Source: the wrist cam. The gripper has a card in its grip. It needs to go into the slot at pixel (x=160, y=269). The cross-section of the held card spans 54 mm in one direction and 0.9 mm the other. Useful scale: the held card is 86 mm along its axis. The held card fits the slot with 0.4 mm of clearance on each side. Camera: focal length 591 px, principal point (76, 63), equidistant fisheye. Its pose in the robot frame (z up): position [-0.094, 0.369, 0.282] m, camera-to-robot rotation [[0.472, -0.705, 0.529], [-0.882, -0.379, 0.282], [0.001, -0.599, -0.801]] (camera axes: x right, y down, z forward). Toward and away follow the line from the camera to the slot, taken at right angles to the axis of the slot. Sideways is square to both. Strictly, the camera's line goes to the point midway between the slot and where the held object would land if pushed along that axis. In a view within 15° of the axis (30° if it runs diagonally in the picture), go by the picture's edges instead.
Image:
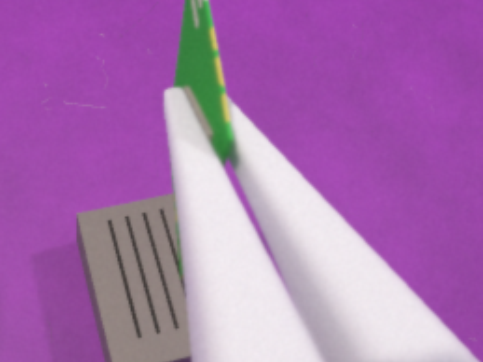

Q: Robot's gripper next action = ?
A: Tilt the card's tail end 3° right, pivoting on its lower end. Turn it 12° counterclockwise, as seen from its tail end. Move the card 4.5 mm right. Then push it straight in.
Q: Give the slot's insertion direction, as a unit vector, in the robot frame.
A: [0.00, 0.00, -1.00]
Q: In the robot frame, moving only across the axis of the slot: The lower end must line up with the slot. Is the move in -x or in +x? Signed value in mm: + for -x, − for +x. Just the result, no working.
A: 0.0
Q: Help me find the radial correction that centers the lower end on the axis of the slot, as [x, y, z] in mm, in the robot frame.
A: [0.0, -4.5, 0.0]
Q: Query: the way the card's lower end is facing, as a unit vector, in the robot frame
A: [0.01, -0.05, -1.00]
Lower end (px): (175, 200)
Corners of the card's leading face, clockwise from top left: (167, 132), (170, 132), (182, 275), (179, 275)
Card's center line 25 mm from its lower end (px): (183, 164)
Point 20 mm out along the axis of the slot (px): (166, 254)
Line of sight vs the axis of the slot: 19°
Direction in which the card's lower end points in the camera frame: [0.05, 0.61, 0.79]
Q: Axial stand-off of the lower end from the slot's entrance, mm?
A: Unclear from this far: about 48 to 75 mm. A closer look would help.
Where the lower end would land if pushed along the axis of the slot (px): (150, 264)
